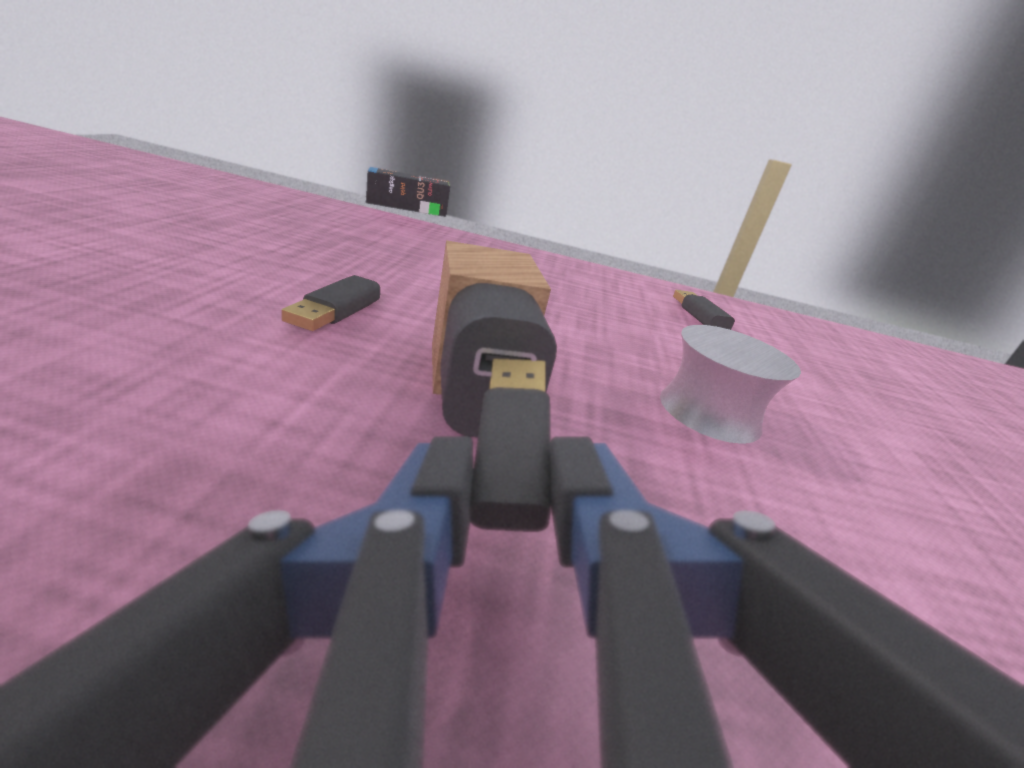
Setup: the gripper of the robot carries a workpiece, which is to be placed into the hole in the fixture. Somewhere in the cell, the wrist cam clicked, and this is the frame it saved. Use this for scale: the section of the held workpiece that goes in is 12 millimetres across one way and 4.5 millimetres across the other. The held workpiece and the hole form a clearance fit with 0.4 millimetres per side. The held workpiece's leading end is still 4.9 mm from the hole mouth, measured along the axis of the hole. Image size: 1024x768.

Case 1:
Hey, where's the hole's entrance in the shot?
(505, 364)

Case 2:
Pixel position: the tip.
(519, 367)

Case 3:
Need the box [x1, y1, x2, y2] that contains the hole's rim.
[477, 351, 532, 376]

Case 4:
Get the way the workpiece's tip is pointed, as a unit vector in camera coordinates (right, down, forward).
[0.05, -0.64, 0.76]

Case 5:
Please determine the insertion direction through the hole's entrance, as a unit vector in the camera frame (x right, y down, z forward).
[-0.15, -0.51, 0.85]

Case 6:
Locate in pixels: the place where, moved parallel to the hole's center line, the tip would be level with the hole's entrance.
(515, 357)

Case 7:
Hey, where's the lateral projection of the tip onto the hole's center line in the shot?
(507, 374)

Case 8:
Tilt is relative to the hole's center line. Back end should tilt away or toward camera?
toward

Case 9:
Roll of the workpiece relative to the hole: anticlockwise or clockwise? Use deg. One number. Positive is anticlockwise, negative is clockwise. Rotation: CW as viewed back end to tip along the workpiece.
11

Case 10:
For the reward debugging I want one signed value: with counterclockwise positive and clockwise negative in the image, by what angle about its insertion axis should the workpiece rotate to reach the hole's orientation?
-11°

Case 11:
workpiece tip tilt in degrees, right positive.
13

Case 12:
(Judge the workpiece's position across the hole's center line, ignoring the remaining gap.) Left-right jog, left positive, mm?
3.0 mm

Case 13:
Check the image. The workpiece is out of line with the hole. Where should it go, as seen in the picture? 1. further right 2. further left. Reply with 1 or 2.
2

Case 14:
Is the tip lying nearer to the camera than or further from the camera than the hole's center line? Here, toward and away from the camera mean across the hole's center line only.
nearer

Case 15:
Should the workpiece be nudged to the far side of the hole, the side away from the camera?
Yes
